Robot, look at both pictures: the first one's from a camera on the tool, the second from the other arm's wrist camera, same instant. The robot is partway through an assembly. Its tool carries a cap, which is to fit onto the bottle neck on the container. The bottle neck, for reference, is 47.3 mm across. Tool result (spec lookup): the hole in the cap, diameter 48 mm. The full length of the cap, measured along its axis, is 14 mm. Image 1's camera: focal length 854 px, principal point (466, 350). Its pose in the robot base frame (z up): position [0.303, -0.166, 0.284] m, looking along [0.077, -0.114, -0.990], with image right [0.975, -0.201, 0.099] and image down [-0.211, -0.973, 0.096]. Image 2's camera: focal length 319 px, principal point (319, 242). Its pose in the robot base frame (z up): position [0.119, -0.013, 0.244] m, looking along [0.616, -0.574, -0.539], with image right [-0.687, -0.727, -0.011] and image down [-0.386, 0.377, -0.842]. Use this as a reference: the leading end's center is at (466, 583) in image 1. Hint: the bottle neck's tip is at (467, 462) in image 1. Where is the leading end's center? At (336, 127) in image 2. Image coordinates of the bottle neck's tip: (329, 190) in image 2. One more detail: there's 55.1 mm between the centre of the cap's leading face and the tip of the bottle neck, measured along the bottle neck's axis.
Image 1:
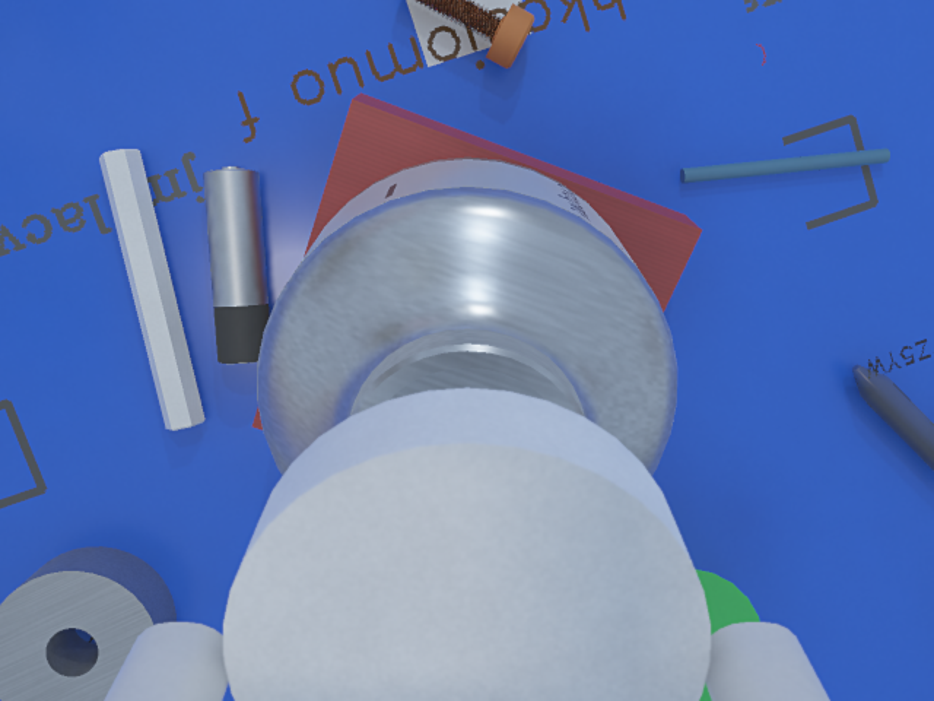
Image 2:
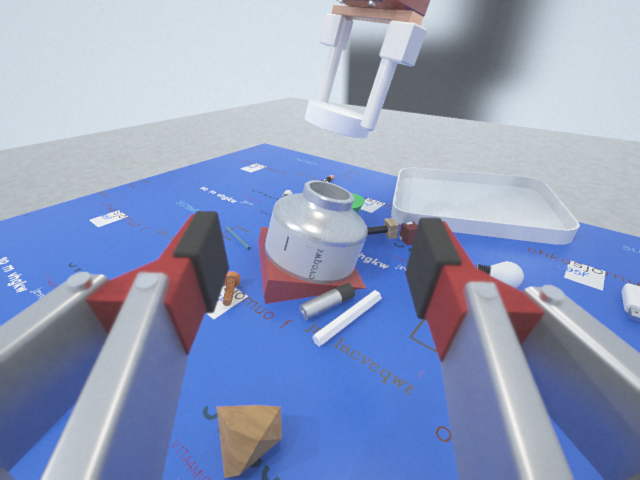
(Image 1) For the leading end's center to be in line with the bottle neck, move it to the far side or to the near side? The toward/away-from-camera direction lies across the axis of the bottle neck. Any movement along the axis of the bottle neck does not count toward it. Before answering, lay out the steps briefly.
Image 1: leading end at (466, 583), bottle neck at (467, 462)
Image 2: leading end at (336, 127), bottle neck at (329, 190)
Let g be the gap along the axis, d the offset away from image 1's camera, and s the offset to the right in image 1
s ≈ -0.1 mm
In image 1 it looks 14.7 mm out along the axis: 0.48 g + 0.88 d = 14.7
In image 2 it looks 49.4 mm out along the axis: 0.95 g + 0.21 d + 0.24 s = 49.4
Solving: g = 55.0 mm, d = -13.3 mm
Answer: Far side
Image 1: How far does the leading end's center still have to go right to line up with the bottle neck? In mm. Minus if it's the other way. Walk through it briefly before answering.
Leading end at (466, 583), bottle neck at (467, 462)
Gap along the axis ≈ 55.1 mm
Pushed straight on, it lands at (466, 397)
Its miss has a component of 0.3 px left
Scale that way ≈ 5.37 px/mm
Offset = 0.3 / 5.37 = 0.1 mm
Answer: 0.1
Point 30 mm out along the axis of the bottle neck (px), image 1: (467, 556)
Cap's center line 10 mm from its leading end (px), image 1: (466, 638)
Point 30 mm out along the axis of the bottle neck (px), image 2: (339, 158)
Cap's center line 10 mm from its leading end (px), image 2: (339, 114)
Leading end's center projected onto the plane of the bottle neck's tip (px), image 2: (318, 190)
